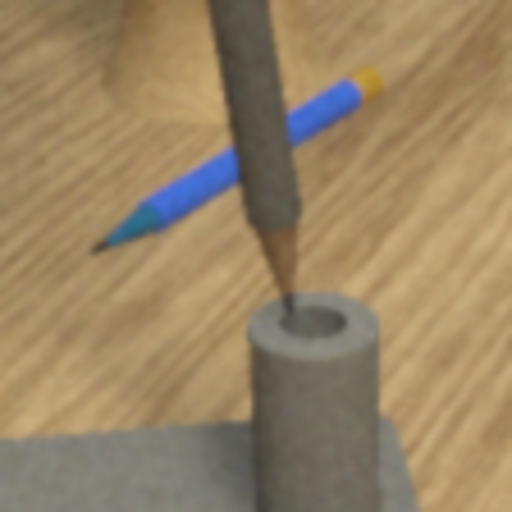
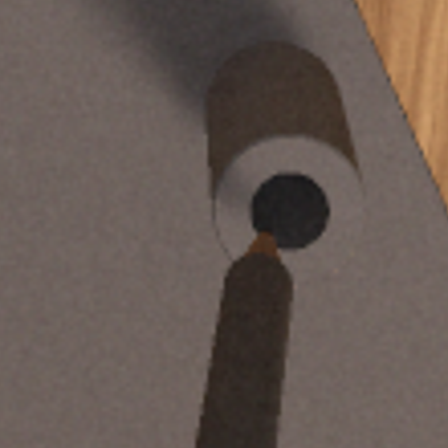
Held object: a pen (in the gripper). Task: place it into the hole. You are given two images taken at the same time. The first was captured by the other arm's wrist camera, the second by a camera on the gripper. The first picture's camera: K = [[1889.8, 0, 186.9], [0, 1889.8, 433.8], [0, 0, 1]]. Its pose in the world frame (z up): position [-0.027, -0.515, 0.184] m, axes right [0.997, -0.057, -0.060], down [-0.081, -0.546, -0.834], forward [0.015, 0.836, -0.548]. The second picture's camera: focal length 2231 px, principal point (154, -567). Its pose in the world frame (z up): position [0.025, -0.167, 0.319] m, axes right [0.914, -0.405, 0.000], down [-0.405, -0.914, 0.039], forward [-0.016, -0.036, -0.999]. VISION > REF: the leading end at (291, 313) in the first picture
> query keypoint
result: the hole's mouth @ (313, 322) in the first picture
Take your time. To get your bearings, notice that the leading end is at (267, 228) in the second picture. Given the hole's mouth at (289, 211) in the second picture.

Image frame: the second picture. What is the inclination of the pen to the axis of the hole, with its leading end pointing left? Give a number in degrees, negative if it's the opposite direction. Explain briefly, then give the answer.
Leading end at (267, 228)
50 mm back along its center line: (237, 437)
If it were straight, that would be at (291, 421)
The difference has a component of 56.2 px left
At about 9.76 px/mm, that's 56.2 / 9.76 = 5.8 mm
Its tail end leans asin(5.8 / 50) = 7° that way, so its leading end points right
Answer: -7
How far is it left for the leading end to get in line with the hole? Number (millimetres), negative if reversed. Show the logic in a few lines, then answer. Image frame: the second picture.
Leading end at (267, 228), hole at (289, 211)
Gap along the axis ≈ 1.9 mm
Pushed straight in, it lands at (266, 222)
Its miss has a component of 24.8 px left
Scale that way ≈ 7.96 px/mm
Offset = 24.8 / 7.96 = 3.1 mm
Answer: -3.1
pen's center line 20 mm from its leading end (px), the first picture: (270, 191)
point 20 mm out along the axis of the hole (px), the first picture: (310, 200)
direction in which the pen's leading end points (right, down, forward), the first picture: [0.18, 0.82, 0.54]
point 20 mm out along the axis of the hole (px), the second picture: (300, 277)
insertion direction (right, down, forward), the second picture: [0.00, -0.04, 1.00]
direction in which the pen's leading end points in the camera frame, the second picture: [0.11, -0.08, 0.99]
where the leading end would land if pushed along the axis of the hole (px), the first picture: (291, 324)
